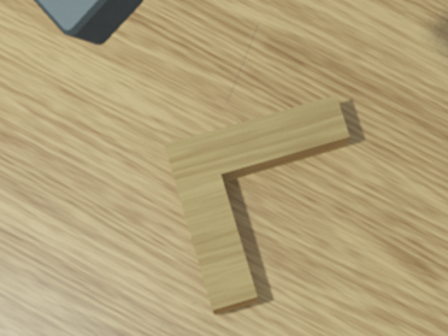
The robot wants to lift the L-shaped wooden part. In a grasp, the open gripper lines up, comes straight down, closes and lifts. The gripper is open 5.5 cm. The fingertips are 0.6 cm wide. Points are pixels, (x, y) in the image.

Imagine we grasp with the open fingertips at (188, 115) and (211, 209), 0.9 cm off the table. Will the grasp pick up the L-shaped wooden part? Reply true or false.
false
